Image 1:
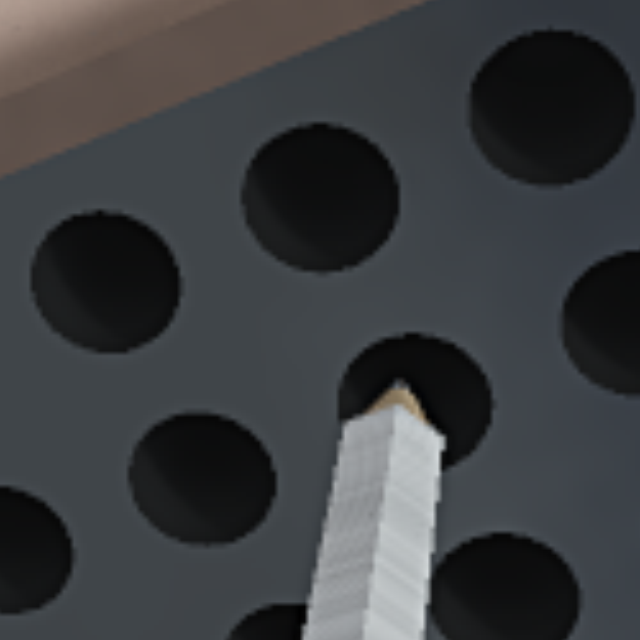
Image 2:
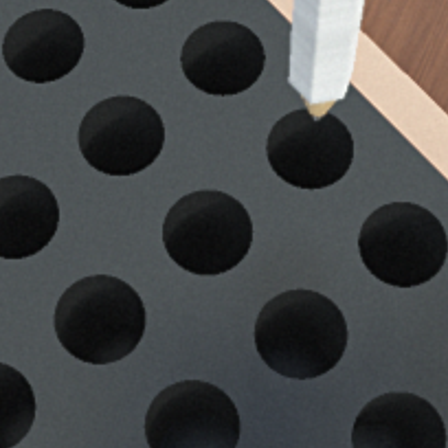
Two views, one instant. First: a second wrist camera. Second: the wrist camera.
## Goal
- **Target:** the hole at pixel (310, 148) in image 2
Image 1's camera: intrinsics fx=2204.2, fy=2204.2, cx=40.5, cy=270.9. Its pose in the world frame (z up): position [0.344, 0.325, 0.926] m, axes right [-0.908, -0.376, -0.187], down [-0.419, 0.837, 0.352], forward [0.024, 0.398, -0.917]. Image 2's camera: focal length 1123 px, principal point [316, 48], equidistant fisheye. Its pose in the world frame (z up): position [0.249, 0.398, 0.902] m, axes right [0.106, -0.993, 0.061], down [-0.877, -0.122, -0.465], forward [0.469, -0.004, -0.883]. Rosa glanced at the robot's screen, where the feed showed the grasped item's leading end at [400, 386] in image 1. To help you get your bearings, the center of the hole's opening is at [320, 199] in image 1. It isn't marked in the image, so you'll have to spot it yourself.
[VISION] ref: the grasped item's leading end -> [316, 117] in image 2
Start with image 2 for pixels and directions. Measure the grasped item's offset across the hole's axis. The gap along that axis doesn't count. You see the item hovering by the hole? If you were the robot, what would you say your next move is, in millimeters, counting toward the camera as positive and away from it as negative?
-10 mm
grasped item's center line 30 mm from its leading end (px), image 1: [375, 556]
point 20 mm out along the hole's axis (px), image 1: [304, 269]
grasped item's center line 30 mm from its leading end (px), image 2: [327, 12]
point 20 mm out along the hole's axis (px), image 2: [317, 100]
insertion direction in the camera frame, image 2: [-0.06, 0.46, 0.88]
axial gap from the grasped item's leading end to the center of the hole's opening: 36 mm
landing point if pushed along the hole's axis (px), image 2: [304, 201]
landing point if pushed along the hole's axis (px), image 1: [414, 241]
